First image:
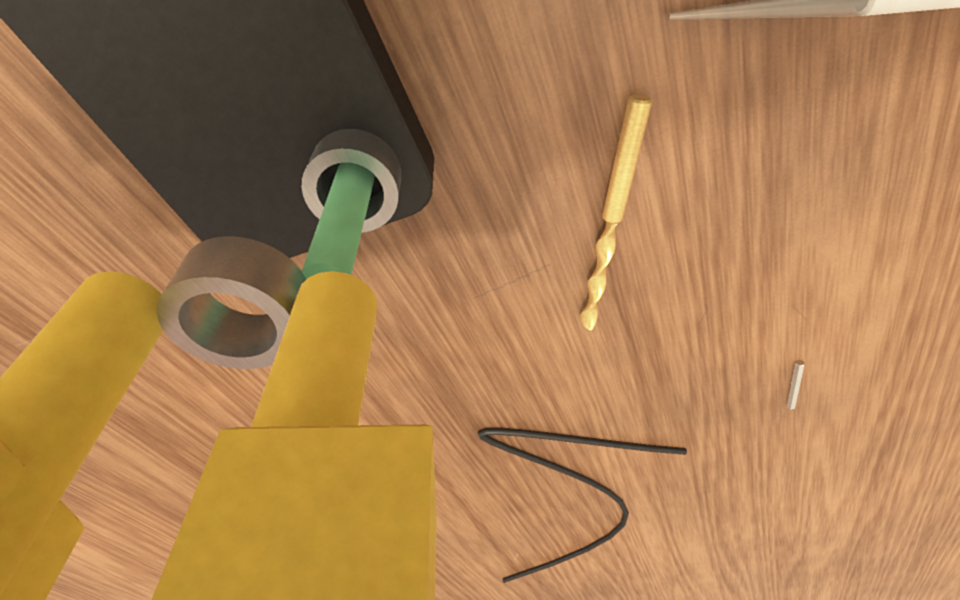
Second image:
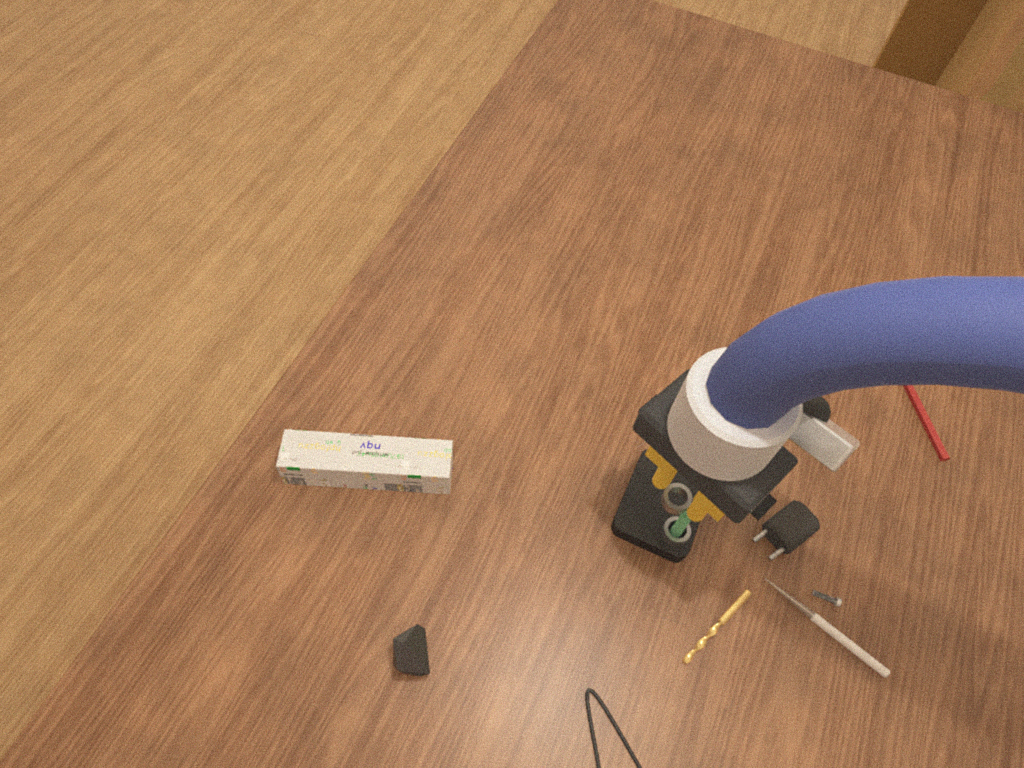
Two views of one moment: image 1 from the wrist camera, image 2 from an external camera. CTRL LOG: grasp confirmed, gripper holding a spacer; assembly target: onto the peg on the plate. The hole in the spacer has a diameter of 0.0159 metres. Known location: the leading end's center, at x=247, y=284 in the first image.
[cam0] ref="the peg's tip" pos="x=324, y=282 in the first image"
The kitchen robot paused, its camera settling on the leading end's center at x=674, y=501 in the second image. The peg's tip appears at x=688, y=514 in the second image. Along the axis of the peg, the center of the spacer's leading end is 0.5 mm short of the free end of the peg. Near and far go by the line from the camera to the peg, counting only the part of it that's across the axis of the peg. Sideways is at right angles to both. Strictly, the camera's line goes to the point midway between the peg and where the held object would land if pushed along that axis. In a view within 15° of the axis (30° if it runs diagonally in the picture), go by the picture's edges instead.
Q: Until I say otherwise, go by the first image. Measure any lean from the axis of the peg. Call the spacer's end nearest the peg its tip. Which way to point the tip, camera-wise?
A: Away from the camera.
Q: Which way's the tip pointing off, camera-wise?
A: Toward the camera.
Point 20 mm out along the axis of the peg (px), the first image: x=301, y=361
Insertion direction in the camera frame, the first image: [-0.04, -0.66, 0.75]
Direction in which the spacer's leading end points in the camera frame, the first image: [-0.03, -0.68, 0.73]
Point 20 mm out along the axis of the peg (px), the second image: x=694, y=504
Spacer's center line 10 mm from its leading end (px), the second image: x=677, y=496
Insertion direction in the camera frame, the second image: [-0.06, 0.52, 0.85]
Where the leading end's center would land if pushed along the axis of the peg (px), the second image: x=674, y=501
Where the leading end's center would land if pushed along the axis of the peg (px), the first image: x=248, y=282
